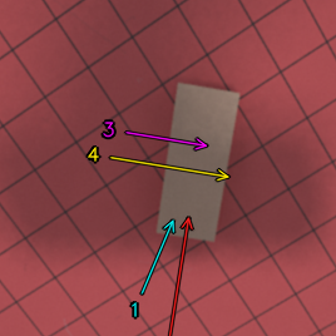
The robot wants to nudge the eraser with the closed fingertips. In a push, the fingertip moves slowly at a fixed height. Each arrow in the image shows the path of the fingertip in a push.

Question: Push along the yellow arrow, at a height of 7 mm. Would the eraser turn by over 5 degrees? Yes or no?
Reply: Yes
